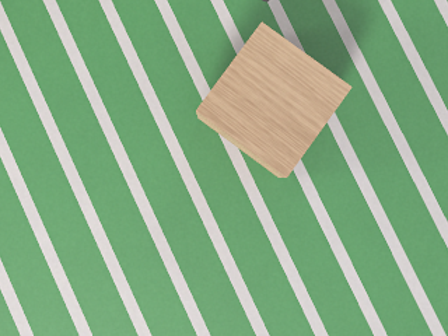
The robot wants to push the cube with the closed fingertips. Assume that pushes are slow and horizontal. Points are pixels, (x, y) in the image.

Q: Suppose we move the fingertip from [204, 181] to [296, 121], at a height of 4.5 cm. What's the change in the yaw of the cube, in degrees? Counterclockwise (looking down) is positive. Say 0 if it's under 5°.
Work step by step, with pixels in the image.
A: In the image, it goes mostly right.
The center of mass is at [270, 103].
The push's line passes below the center of mass.
Pushing right, below the center of mass, turns it counterclockwise.
Answer: 34
